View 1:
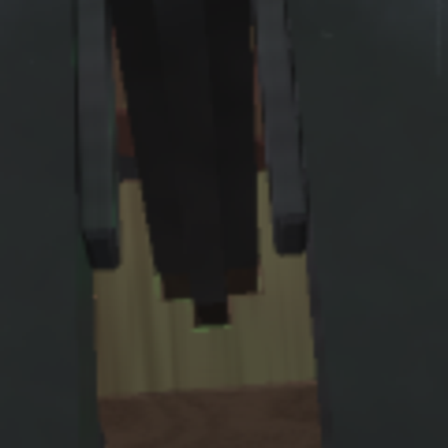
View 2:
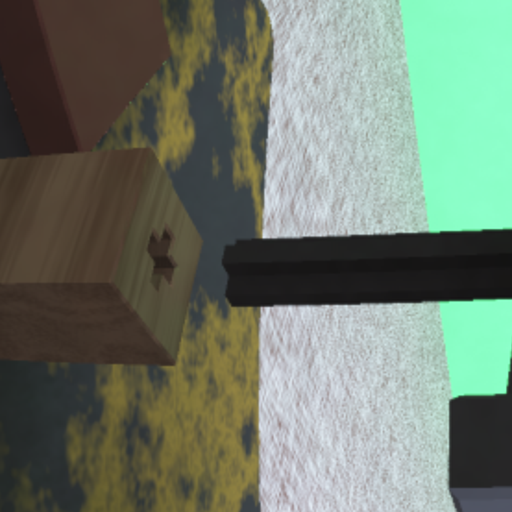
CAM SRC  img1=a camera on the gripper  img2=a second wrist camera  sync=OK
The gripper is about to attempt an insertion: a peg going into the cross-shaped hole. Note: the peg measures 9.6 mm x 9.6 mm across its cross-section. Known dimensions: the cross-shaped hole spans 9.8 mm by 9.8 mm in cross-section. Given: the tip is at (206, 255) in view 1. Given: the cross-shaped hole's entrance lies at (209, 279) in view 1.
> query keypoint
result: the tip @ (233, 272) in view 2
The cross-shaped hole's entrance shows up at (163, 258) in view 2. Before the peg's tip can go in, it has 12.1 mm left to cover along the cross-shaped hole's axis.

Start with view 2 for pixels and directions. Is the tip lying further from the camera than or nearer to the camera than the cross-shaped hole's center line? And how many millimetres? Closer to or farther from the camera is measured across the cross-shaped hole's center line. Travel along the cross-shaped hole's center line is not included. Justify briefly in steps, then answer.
View 2: tip at (233, 272), cross-shaped hole at (163, 258)
View 1: tip at (206, 255), cross-shaped hole at (209, 279)
Let g be the gap along the axis, d the offset away from view 2's camera, and s the offset downward in view 2
s ≈ 2.3 mm
In view 2 it looks 10.3 mm out along the axis: 0.9 g + 0.43 d = 10.3
In view 1 it looks 0.0 mm across the axis (right is positive): 0.84 d + 0.54 s = 0.0
Solving: g = 12.2 mm, d = -1.5 mm
So: 1.5 mm nearer

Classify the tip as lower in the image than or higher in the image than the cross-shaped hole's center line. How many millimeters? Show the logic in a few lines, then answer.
Tip at (233, 272), cross-shaped hole at (163, 258)
Gap along the axis ≈ 12.1 mm
Pushed straight in, it lands at (159, 274)
Its miss has a component of 15.3 px toward the bottom of the picture
Scale that way ≈ 6.68 px/mm
Offset = 15.3 / 6.68 = 2.3 mm
So: 2.3 mm lower
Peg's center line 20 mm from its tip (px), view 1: (196, 157)
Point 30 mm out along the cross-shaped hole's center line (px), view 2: (354, 253)
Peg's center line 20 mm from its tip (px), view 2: (368, 268)
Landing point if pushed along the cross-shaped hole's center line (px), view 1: (211, 304)
